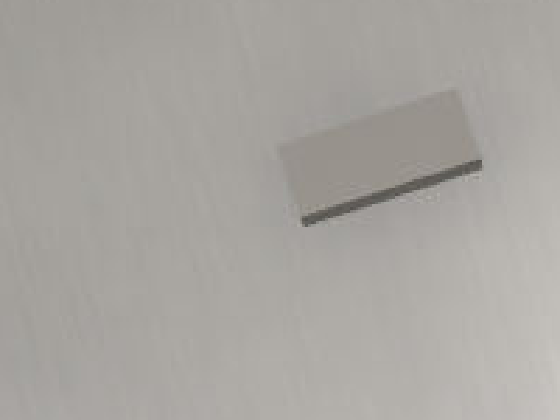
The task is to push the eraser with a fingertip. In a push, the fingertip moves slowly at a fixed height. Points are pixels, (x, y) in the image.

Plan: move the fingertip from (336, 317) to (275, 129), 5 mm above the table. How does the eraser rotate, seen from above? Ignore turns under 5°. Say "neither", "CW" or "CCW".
CW
